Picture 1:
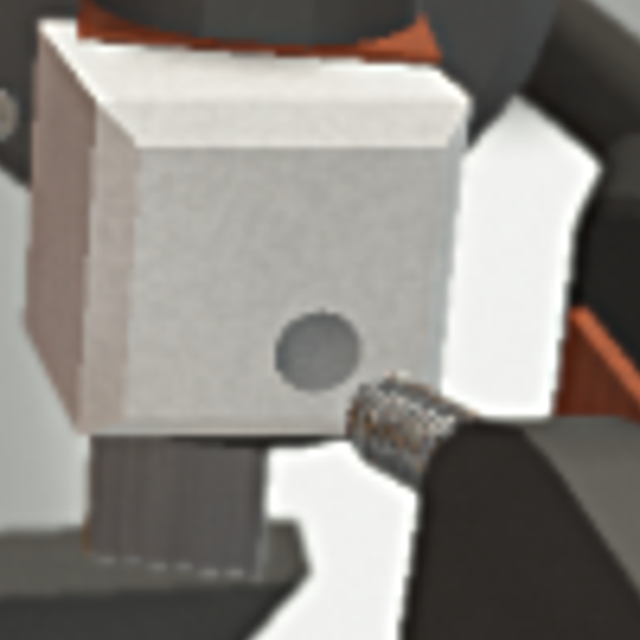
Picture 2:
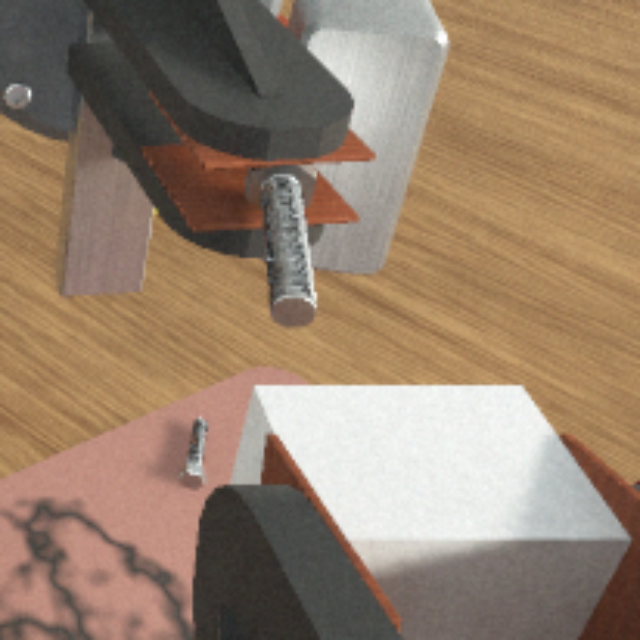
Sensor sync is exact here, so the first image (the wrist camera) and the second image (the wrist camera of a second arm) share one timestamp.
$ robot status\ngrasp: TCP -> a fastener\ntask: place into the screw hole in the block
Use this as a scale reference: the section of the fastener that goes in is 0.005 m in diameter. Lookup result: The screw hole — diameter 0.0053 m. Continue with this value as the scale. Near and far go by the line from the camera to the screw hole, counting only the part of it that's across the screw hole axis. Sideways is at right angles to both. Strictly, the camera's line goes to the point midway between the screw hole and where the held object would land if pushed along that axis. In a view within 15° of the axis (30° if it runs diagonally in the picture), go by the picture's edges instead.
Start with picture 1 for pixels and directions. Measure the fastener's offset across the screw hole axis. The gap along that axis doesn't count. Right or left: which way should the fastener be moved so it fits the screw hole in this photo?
right
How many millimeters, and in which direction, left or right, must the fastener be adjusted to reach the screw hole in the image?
5.6 mm, right
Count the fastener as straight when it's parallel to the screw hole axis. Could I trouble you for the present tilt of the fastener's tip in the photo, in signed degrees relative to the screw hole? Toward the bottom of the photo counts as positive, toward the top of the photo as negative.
+13.2°
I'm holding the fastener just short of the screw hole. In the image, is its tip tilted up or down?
Down
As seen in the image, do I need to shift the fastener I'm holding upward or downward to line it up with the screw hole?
downward
